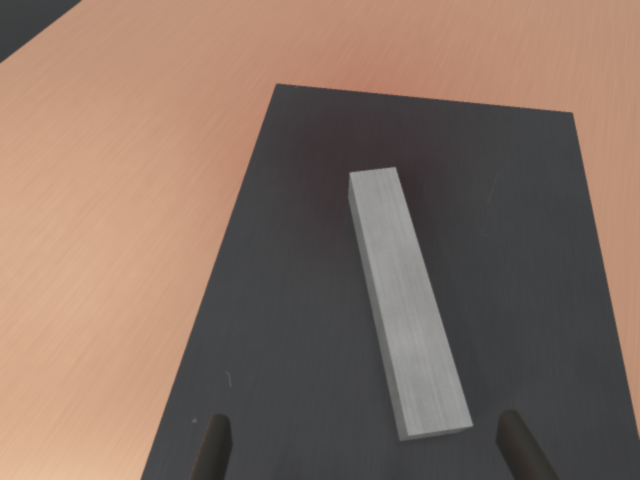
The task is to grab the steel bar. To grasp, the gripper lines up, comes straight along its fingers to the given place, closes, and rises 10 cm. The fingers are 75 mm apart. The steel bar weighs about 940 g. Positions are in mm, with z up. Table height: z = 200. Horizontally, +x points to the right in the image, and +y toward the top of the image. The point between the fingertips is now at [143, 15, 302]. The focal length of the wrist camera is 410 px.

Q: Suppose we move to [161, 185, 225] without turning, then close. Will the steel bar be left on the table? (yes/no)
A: yes
